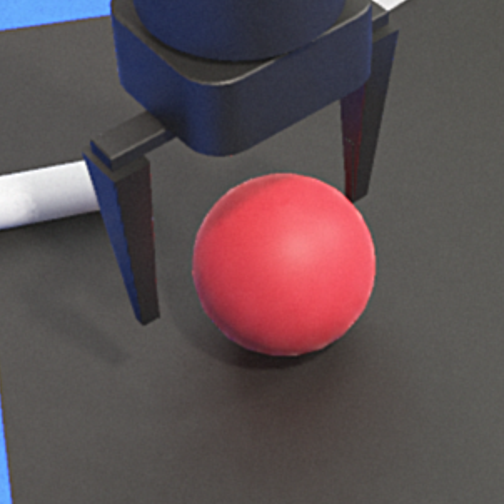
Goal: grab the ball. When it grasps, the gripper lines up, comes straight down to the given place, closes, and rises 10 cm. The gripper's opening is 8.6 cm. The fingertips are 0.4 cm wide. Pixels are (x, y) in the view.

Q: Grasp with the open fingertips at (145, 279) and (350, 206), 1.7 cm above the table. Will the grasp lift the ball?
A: No
